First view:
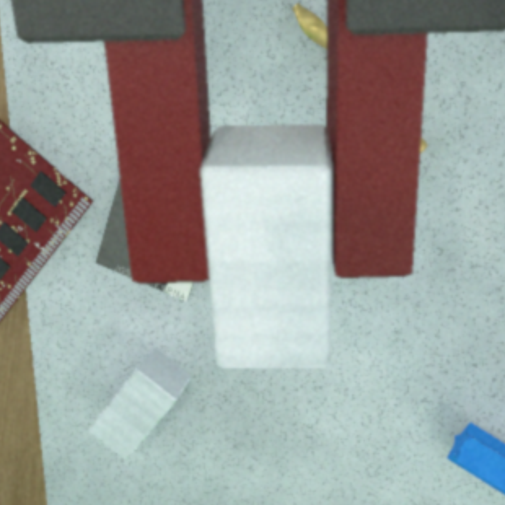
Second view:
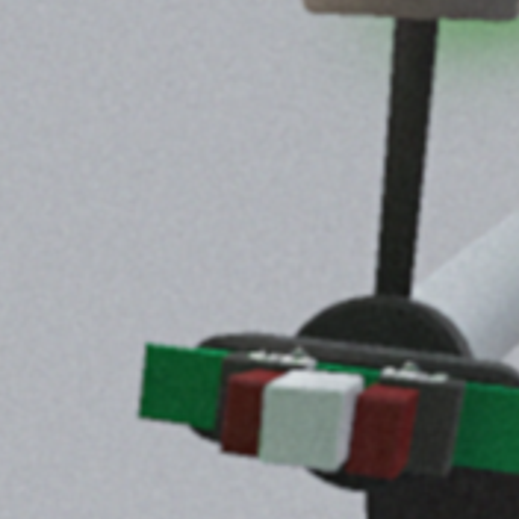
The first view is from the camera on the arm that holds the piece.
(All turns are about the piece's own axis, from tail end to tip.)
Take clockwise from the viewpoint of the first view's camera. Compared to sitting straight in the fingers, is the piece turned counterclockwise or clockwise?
Clockwise

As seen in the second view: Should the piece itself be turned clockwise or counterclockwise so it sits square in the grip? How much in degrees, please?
Clockwise, 3°
